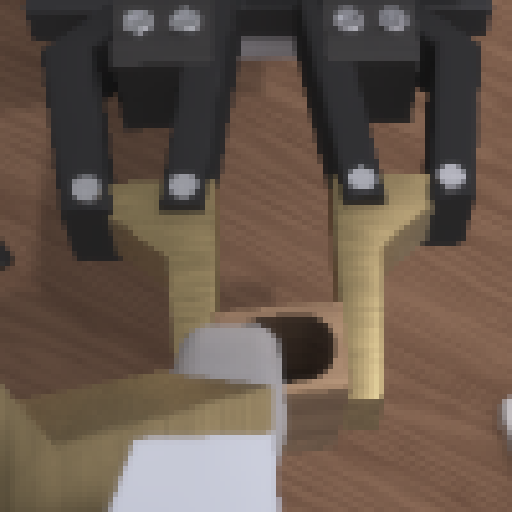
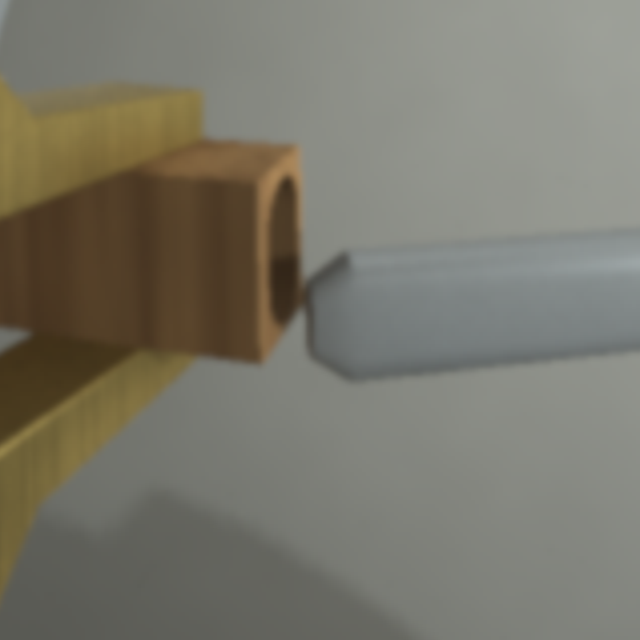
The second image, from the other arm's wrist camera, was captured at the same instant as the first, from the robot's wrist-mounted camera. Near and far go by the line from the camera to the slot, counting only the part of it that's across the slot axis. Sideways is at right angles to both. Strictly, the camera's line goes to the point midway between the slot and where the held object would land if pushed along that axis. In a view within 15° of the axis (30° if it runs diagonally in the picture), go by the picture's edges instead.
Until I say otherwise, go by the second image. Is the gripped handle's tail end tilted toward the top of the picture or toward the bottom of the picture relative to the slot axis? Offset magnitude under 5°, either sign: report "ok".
up
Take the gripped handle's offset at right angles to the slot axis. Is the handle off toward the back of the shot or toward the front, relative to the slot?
Toward the back
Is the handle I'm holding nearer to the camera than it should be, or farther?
It's farther than it should be.
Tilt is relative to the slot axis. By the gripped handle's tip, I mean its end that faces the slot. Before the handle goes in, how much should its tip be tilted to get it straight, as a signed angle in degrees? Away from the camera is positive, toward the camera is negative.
+25.9°
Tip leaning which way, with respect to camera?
Toward the camera.
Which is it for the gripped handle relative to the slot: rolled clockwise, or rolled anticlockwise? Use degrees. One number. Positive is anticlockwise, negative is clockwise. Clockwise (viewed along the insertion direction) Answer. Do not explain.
-4.3
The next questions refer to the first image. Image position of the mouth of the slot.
(281, 349)
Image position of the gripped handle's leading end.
(230, 347)
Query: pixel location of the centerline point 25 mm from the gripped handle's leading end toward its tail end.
(225, 393)
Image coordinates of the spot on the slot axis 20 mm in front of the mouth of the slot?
(283, 305)
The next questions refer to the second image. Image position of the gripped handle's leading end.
(308, 318)
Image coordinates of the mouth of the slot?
(284, 249)
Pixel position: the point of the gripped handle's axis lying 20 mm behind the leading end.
(494, 301)
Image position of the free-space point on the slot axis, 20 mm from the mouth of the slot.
(482, 269)
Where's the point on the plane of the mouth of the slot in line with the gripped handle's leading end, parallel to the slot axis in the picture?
(284, 315)
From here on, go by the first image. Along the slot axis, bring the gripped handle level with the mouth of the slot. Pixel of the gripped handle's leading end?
(230, 352)
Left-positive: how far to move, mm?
-7 mm
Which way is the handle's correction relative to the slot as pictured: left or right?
Right
